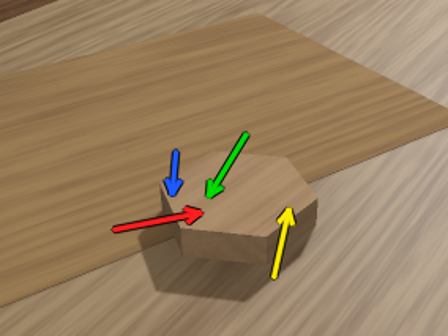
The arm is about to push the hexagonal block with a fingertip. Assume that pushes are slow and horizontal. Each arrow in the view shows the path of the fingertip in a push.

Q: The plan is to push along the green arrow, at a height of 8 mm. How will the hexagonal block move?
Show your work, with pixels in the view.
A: The push goes from (246, 134) to (209, 195).
In the view, it goes mostly down.
The center of mass is at (237, 203).
The push's line passes left of the center of mass.
Pushing down, left of the center of mass, turns it counterclockwise.
Answer: It slides, and turns counterclockwise by about 30° (seen from above).
